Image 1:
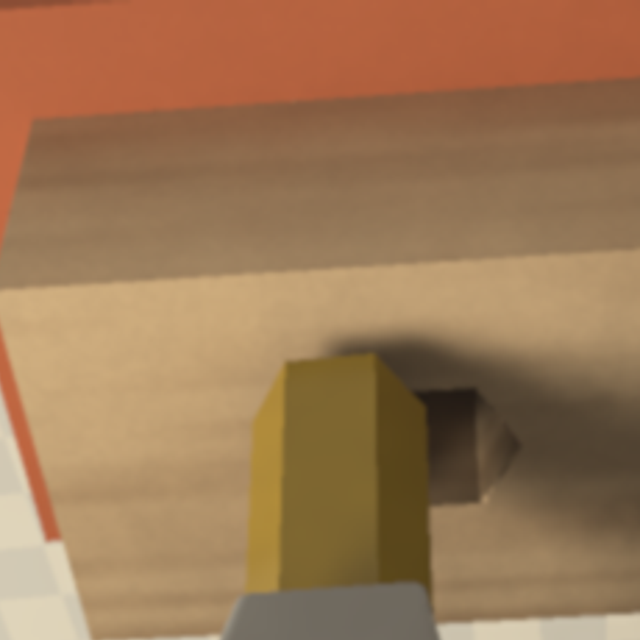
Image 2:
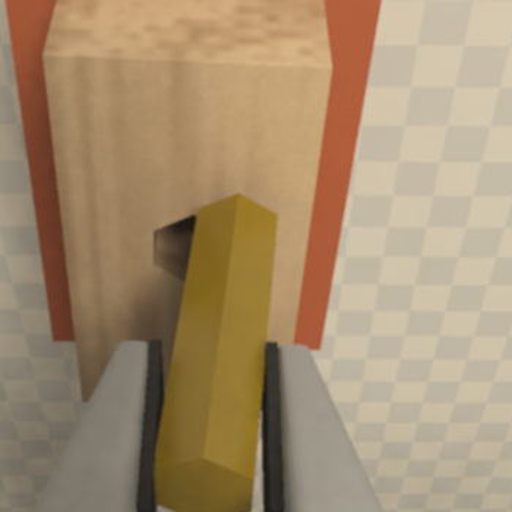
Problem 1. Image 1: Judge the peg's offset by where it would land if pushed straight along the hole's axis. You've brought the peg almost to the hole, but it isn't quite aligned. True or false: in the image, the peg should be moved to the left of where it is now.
False
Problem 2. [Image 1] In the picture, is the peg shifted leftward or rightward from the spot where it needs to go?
It's shifted leftward.
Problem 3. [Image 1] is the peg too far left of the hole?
yes
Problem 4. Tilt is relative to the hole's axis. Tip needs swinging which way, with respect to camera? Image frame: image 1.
Away from the camera.
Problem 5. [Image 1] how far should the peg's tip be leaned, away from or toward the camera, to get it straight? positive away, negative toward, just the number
+5°
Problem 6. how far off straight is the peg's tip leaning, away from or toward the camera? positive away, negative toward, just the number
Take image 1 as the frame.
-5°
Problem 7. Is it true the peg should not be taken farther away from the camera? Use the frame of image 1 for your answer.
No
